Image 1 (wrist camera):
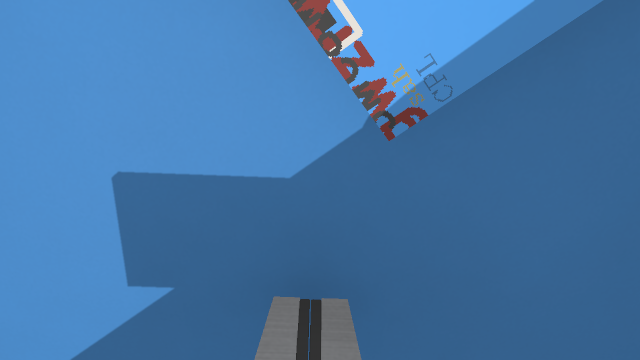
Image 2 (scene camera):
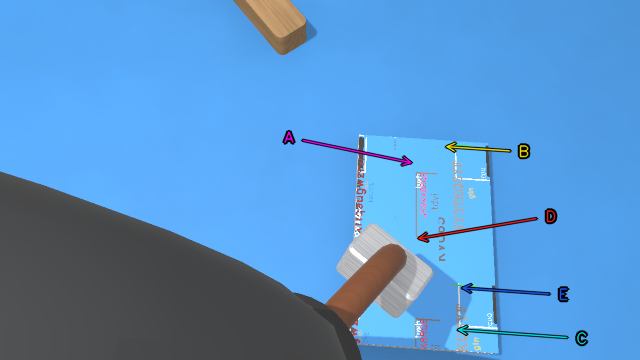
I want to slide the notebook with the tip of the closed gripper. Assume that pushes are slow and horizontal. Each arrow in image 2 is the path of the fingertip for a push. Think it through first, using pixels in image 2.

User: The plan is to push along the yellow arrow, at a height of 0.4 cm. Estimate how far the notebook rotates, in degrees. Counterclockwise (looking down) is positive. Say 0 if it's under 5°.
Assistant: Center of mass: [422, 238]
Path: [509, 150] to [446, 146]
Looking along the push, its line passes 7.3 cm right of the center of mass.
Pushing on the right turns it counterclockwise.
Answer: 18
